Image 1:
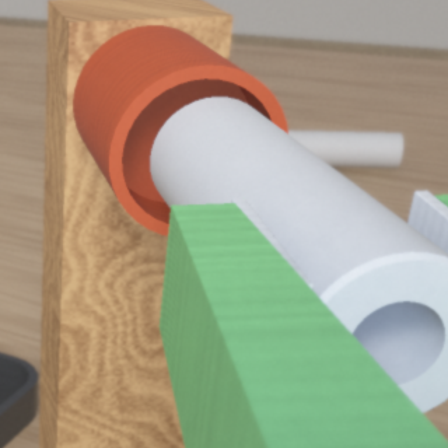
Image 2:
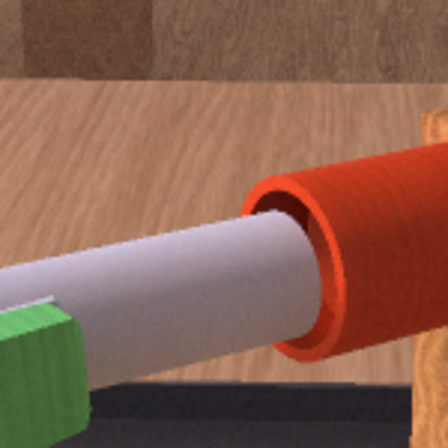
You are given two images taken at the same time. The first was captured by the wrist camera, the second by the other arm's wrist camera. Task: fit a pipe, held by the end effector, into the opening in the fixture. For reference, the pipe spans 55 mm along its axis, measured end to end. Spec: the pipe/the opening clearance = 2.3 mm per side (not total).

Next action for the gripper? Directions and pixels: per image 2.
It's lined up and straight, so slide it straight in.
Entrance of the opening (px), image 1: [198, 155]
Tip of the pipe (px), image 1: [210, 157]
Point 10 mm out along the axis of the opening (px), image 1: [219, 177]
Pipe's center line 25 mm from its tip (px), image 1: [273, 221]
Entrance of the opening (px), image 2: [289, 270]
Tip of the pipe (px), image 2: [284, 274]
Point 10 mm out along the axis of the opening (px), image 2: [225, 285]
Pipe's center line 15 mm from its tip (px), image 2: [186, 297]
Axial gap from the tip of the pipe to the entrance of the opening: 0.002 m
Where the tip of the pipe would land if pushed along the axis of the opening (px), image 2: [294, 272]
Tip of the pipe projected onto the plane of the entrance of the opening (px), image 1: [207, 153]
